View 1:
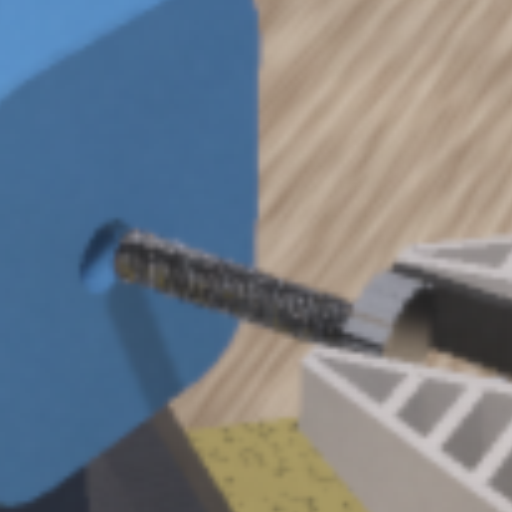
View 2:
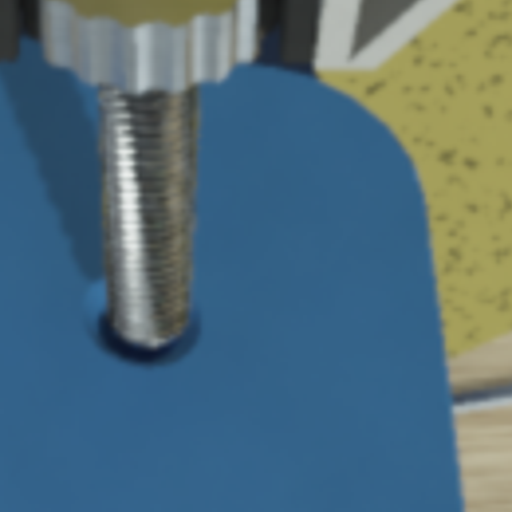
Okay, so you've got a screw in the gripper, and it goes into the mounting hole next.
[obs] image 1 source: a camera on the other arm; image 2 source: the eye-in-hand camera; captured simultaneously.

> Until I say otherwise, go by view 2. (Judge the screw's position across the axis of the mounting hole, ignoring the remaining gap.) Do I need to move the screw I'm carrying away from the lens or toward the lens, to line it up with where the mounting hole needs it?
I need to move it away from the lens.
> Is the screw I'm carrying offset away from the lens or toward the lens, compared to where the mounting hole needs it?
It's offset toward the lens.
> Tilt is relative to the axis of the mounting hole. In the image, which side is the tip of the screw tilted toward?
Right
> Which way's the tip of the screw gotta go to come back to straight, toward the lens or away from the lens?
Toward
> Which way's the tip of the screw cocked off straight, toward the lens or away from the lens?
Away
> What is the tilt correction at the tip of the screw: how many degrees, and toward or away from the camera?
3° toward the camera
